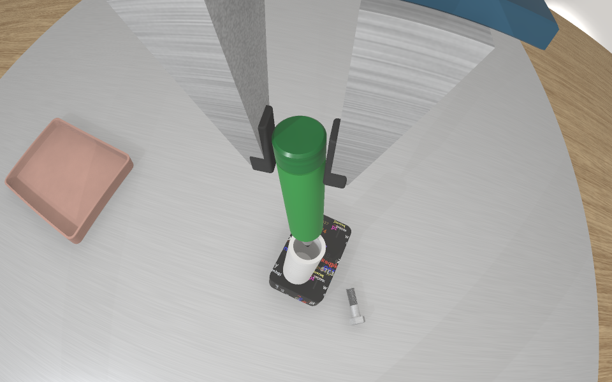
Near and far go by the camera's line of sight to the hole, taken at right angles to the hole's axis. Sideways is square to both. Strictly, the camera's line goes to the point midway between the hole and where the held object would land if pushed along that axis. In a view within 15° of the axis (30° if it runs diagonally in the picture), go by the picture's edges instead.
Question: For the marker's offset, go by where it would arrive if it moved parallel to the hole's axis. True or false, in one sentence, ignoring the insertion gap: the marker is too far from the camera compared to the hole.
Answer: False, it is not too far from the camera.
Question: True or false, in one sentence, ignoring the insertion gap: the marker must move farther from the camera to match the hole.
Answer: True, it must move farther from the camera.
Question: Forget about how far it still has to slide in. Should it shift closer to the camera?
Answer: No
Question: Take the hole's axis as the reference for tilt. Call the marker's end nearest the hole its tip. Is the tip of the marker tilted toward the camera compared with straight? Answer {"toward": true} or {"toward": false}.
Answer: {"toward": false}
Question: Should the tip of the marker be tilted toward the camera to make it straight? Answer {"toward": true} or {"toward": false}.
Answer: {"toward": true}
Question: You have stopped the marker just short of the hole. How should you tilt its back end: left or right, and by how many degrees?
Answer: Right, 8°
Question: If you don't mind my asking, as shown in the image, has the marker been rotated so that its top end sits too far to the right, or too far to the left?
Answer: Its top end sits 8° too far to the left.
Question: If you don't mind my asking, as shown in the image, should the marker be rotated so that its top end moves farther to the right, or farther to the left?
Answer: Its top end should move 8° farther to the right.
